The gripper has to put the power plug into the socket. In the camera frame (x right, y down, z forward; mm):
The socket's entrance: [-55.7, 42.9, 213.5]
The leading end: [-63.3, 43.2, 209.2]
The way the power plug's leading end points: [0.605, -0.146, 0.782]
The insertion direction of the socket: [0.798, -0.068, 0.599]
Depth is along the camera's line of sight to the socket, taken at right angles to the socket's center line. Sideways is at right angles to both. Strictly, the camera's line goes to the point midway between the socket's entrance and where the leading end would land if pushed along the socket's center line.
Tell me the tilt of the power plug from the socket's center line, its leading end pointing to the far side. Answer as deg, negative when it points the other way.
14

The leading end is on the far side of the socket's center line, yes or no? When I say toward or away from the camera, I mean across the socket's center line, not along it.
Yes

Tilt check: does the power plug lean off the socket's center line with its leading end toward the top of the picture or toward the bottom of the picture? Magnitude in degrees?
Up, 8°

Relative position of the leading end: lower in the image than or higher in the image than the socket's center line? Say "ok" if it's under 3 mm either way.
ok
